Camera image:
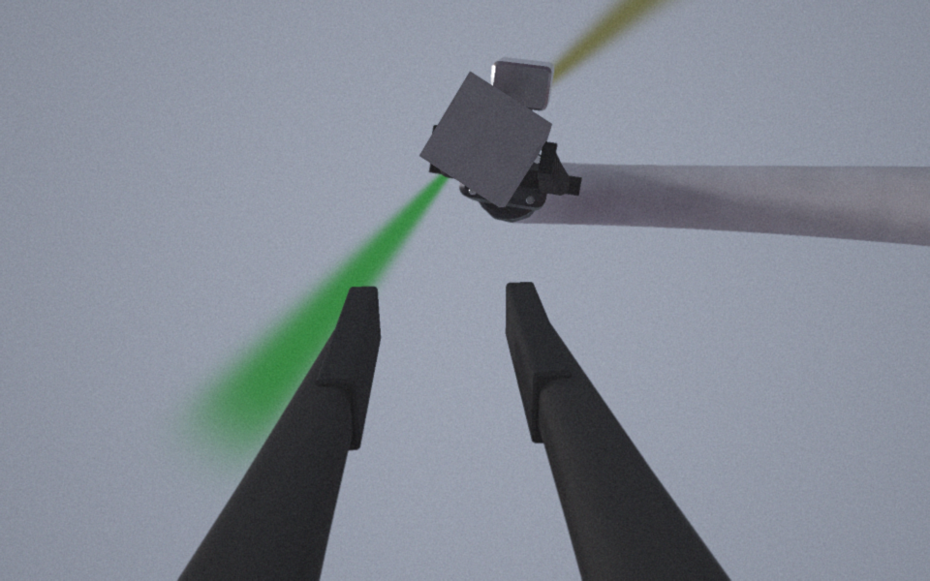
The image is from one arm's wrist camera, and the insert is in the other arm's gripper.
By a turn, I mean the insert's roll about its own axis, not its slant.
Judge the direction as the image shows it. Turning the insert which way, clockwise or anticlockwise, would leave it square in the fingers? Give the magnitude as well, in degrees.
Anticlockwise, 23.4 degrees
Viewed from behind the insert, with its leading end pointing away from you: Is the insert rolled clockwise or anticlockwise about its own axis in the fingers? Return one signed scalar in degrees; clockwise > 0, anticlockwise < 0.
-23.4
